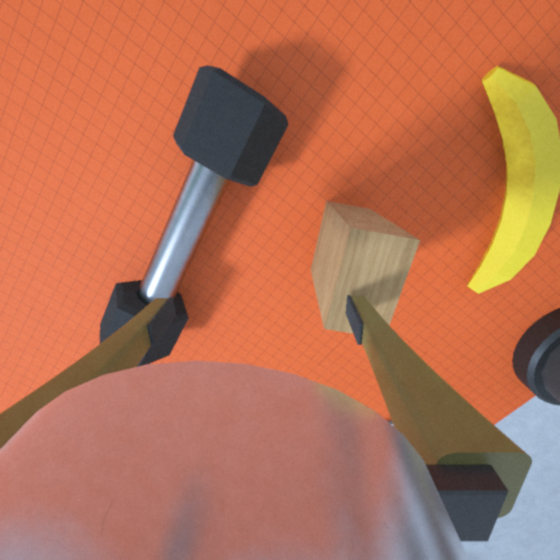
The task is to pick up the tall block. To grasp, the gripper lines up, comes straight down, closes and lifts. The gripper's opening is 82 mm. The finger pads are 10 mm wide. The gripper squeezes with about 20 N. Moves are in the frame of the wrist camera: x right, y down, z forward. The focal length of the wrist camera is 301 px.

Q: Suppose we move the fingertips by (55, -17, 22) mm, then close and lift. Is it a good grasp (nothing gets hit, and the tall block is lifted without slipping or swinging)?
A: Yes.

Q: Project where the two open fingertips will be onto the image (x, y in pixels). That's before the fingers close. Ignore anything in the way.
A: (288, 271) and (437, 269)
